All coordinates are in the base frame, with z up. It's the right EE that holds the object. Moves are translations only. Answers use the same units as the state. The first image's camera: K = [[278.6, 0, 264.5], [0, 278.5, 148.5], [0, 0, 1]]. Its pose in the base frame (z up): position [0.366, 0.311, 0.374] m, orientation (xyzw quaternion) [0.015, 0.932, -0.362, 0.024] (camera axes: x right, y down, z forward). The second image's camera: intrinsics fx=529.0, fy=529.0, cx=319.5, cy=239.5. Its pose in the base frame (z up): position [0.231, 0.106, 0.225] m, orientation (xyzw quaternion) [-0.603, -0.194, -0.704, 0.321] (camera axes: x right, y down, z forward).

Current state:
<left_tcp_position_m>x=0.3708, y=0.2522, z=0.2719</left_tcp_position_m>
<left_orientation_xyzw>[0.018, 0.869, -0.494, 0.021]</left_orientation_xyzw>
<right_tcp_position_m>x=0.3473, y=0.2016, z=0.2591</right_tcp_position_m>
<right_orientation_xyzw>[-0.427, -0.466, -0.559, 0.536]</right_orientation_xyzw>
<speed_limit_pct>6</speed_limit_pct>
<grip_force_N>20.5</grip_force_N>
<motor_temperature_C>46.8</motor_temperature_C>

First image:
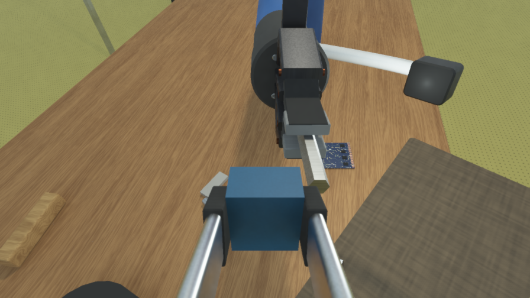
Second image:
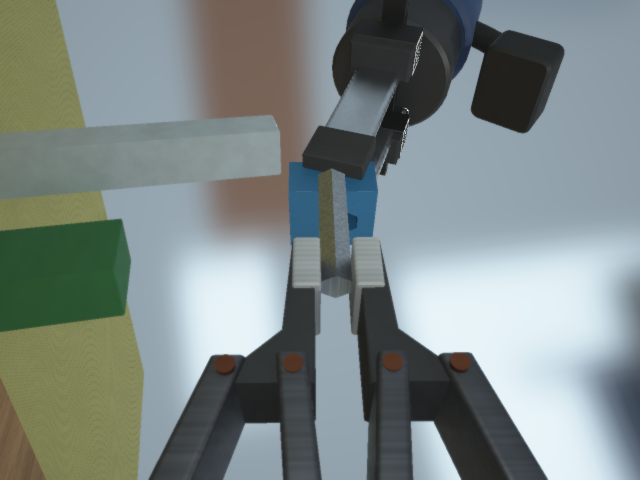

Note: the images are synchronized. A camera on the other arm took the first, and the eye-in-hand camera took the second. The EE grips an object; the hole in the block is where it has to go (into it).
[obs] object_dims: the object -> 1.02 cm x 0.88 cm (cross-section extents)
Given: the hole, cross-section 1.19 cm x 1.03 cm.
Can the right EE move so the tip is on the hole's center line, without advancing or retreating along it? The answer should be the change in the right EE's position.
x=0.0262, y=-0.0014, z=0.0070

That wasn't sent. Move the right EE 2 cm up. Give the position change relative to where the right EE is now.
x=0.0000, y=0.0000, z=0.0200
